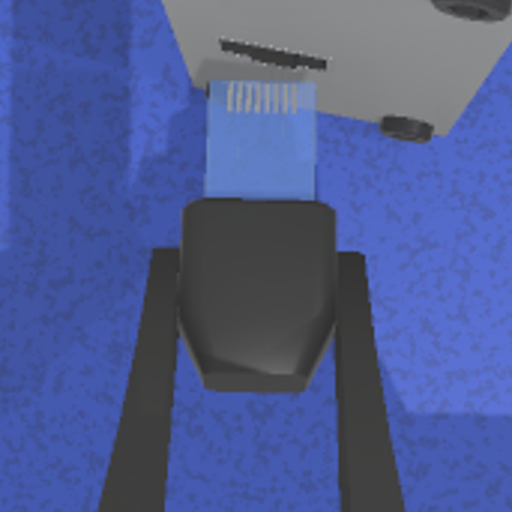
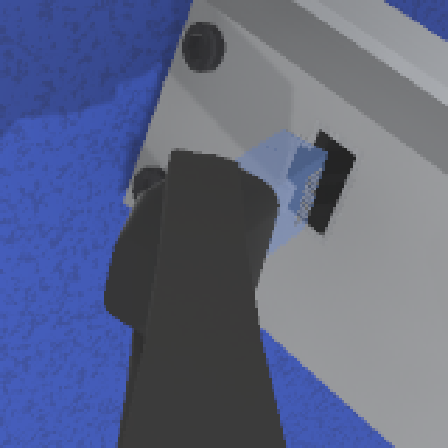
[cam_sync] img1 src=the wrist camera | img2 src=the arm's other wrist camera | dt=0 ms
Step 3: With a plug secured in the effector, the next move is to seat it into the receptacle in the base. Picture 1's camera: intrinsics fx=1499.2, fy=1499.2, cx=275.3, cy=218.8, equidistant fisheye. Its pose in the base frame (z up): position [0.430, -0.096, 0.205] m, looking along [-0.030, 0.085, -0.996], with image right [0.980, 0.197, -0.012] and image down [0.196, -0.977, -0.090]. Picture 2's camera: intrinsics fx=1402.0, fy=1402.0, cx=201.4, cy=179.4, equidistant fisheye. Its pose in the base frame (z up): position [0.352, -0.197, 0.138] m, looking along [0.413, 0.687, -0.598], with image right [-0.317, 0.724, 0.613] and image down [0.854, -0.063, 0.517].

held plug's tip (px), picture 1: [262, 93]
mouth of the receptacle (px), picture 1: [273, 55]
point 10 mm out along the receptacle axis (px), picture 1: [255, 142]
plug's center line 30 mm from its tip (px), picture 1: [256, 352]
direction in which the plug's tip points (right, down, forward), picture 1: [0.02, -0.93, 0.37]
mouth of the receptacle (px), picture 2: [321, 183]
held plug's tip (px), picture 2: [295, 178]
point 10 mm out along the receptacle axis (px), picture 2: [267, 188]
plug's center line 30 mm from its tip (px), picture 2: [154, 275]
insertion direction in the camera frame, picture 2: [0.72, -0.06, 0.69]
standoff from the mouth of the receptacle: 4.2 mm
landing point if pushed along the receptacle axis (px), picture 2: [317, 176]
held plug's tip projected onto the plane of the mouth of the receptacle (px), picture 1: [270, 56]
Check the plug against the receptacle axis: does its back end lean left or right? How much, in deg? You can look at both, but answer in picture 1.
right, 9 deg
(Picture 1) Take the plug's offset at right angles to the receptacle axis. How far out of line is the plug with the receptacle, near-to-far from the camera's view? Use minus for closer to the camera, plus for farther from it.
+1.0 mm
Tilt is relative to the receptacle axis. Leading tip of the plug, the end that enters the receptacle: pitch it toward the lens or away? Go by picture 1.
Toward the lens
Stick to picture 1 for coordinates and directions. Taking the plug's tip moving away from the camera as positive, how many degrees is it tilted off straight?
17°
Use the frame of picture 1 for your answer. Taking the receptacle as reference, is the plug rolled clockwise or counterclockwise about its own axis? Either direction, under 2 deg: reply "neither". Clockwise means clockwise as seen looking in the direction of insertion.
neither
